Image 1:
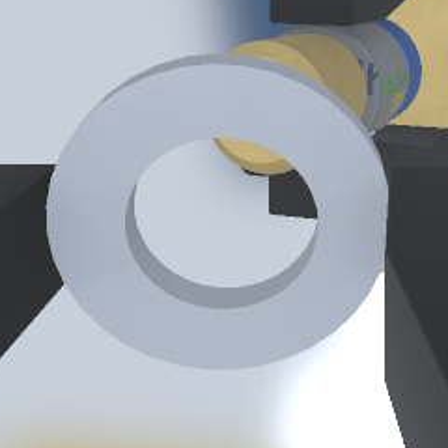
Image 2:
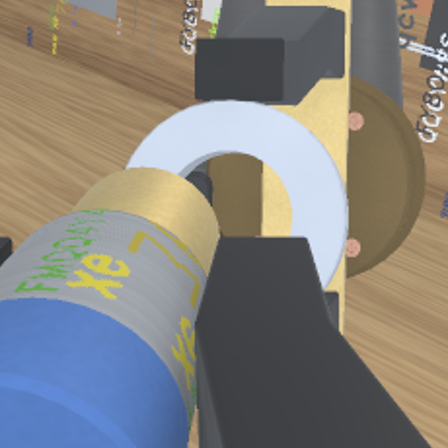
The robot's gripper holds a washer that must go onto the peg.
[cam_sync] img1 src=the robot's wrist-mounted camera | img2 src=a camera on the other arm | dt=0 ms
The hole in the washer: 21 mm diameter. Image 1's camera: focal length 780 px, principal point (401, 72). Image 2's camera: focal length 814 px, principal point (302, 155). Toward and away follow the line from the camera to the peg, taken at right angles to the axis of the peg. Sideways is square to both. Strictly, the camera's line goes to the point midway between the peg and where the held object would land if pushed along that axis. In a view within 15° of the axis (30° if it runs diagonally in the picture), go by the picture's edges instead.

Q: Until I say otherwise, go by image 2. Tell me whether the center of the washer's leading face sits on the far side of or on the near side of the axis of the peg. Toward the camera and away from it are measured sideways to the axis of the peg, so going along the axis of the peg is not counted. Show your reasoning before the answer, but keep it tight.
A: Leading end at (226, 217), peg at (149, 232)
Gap along the axis ≈ 18.8 mm
Pushed straight on, it lands at (213, 263)
Its miss has a component of 6.6 px to the far side
Scale that way ≈ 7.03 px/mm
Offset = 6.6 / 7.03 = 0.9 mm
Answer: far side
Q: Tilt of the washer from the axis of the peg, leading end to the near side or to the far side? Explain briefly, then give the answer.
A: Leading end at (226, 217)
10 mm back along its center line: (242, 218)
If it were straight, that would be at (231, 197)
The difference has a component of 13.5 px to the far side
At about 5.67 px/mm, that's 13.5 / 5.67 = 2.4 mm
Its tail end leans asin(2.4 / 10) = 14° that way, so its leading end points to the near side
Answer: near side
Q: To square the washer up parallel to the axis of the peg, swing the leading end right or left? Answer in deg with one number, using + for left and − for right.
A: -17
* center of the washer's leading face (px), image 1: (227, 208)
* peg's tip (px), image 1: (259, 110)
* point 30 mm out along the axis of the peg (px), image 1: (138, 154)
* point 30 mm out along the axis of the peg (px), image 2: (181, 170)
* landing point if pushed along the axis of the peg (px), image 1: (288, 171)
